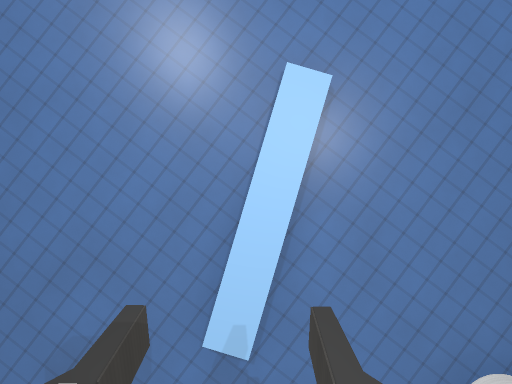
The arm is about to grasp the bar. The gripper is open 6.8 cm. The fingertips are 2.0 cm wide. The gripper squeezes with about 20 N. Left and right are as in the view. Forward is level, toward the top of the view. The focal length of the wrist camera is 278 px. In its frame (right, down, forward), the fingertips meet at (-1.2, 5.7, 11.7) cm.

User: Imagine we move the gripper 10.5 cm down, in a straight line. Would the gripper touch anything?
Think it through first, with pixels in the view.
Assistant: Path of the gripper's tip: (228, 326) to (242, 265)
Height above the table: 13.7 cm to 3.1 cm
Nothing is in the way.
Answer: No.

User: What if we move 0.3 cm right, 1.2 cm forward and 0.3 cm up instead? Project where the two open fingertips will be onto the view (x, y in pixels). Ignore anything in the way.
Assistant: (153, 300) and (318, 301)

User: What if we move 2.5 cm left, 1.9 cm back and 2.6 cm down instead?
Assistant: (119, 339) and (252, 340)
